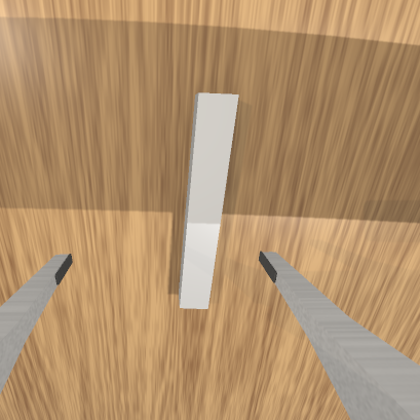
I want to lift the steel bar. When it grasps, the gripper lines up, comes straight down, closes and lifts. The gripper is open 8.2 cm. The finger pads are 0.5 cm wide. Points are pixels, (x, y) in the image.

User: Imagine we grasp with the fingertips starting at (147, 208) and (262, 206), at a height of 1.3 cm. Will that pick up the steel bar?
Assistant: Yes
